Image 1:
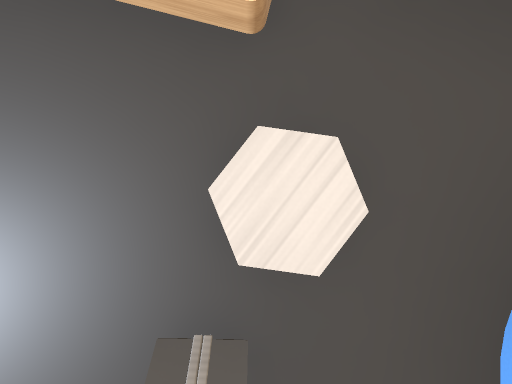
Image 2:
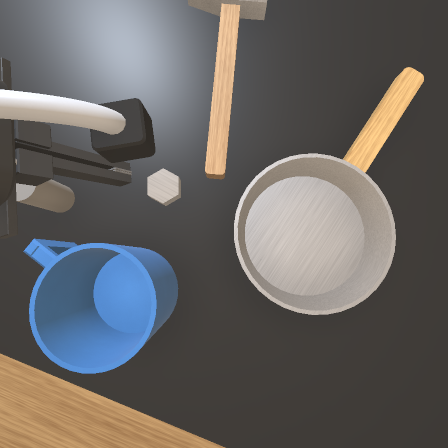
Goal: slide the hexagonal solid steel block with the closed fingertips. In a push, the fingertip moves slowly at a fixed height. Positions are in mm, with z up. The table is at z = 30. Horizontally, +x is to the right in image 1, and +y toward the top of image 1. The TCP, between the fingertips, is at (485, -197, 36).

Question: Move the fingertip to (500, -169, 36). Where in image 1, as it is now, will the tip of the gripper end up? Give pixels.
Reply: (270, 239)

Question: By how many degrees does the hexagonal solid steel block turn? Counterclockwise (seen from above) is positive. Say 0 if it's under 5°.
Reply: 0
